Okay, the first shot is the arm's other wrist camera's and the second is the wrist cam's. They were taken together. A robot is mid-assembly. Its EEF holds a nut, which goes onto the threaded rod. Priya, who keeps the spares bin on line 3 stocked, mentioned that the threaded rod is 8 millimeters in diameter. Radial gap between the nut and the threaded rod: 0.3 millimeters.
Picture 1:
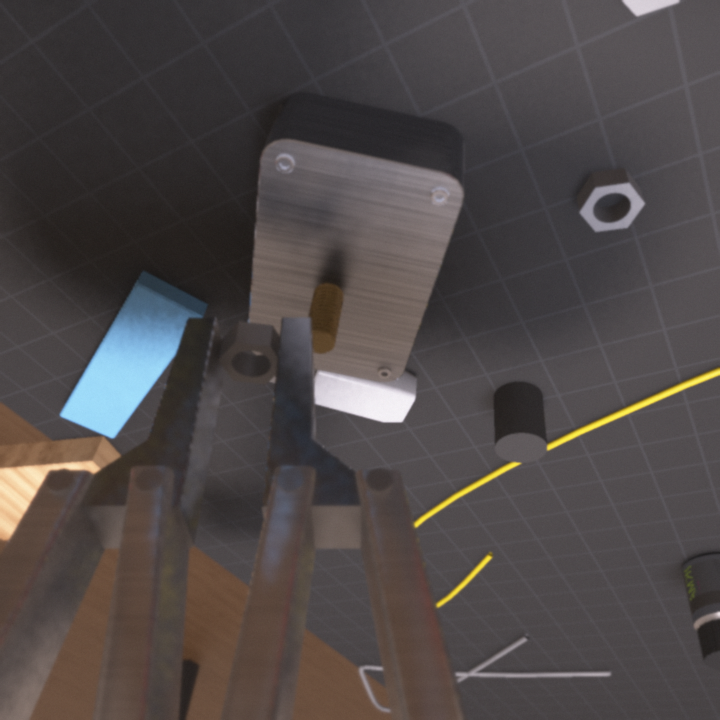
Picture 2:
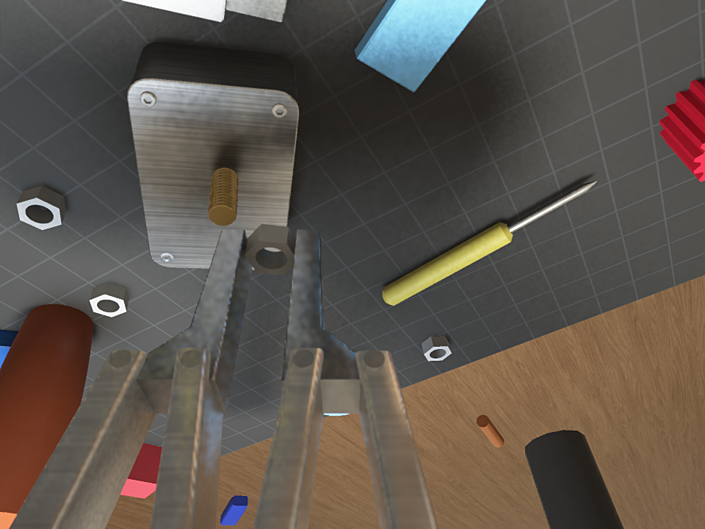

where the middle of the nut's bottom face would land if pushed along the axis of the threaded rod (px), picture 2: (273, 226)
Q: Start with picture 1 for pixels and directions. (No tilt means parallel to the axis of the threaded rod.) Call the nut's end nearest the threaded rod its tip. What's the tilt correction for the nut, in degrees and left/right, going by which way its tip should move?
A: 6° right
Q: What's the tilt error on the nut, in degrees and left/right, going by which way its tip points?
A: 6° left
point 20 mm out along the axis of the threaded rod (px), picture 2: (218, 268)
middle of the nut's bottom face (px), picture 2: (273, 240)
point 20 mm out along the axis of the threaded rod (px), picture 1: (305, 409)
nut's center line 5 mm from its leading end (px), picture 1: (252, 358)
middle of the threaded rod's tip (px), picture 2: (222, 216)
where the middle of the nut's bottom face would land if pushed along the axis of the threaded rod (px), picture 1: (259, 323)
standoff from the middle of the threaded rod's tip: 6.1 mm
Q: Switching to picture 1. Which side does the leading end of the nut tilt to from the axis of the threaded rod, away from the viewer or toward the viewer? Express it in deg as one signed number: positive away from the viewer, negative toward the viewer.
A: 2
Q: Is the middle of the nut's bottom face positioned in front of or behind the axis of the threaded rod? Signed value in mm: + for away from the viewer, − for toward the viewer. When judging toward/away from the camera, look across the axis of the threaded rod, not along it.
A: -1.8
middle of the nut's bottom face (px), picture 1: (254, 342)
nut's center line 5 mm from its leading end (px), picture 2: (271, 253)
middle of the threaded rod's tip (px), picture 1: (318, 343)
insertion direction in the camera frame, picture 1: [0.11, -0.73, 0.67]
